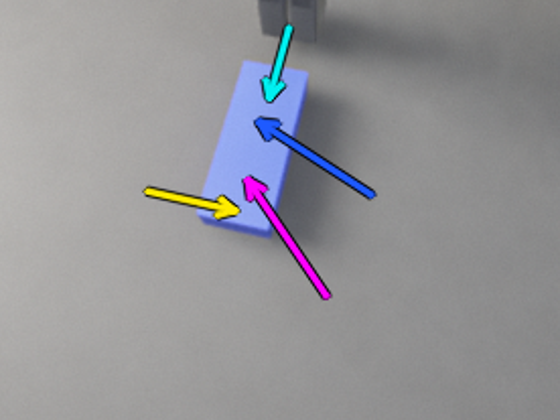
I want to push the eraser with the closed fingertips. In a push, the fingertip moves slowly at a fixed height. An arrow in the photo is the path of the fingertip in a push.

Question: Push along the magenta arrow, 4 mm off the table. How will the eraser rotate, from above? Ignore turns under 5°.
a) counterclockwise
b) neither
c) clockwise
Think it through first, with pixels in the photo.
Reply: The push goes from (326, 296) to (248, 180).
In the photo, it goes mostly up.
The center of mass is at (257, 146).
The push's line passes left of the center of mass.
Pushing up, left of the center of mass, turns it clockwise.
Answer: c
